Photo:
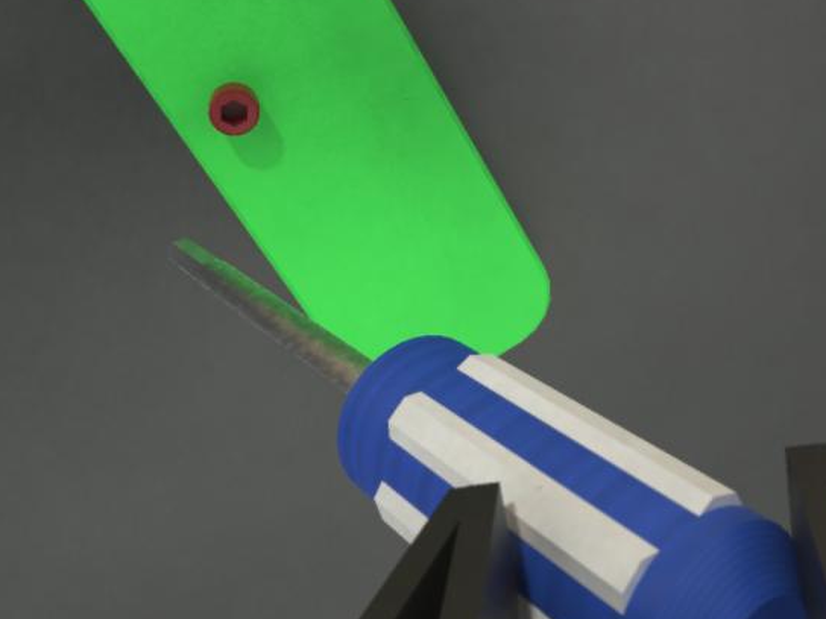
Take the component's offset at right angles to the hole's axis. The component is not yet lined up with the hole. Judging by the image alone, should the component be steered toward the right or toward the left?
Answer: Toward the right
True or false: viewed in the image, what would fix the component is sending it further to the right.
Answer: True
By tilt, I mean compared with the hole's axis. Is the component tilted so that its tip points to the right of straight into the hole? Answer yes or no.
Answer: no
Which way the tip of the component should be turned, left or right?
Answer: It should be turned to the right.
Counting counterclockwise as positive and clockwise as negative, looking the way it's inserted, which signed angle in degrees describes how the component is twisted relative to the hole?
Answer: -19°
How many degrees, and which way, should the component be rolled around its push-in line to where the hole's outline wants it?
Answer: 19° counterclockwise.
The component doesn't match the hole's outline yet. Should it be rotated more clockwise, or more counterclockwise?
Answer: It should be rotated more counterclockwise.
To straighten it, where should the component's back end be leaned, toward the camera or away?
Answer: It should be leaned away from the camera.
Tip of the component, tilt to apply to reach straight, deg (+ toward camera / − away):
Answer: 6°
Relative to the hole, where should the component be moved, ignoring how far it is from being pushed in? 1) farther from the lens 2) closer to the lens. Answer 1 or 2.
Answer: 2
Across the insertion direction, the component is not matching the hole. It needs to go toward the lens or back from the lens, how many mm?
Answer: Toward the lens, 9.5 mm.
